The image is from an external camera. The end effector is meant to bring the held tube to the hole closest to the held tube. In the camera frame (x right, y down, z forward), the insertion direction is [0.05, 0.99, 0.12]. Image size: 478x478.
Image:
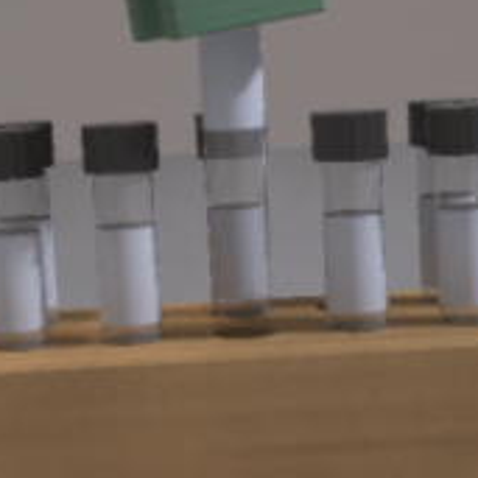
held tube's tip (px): [243, 317]
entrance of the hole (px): [244, 333]
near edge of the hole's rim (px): [245, 339]
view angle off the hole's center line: 78°
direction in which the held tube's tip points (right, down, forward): [0.05, 0.99, 0.11]
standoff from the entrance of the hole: 2.5 mm
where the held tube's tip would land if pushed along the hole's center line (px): [244, 332]
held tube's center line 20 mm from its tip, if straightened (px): [237, 194]
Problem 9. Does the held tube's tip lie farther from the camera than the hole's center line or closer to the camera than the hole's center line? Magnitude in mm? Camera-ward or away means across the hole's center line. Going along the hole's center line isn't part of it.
Hard to tell from this view: probably between 2.0 mm closer and 8.0 mm farther. A closer look or another angle would help.
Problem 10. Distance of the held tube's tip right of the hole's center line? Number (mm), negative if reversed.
0.0
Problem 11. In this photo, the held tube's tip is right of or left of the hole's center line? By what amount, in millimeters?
0.0 mm
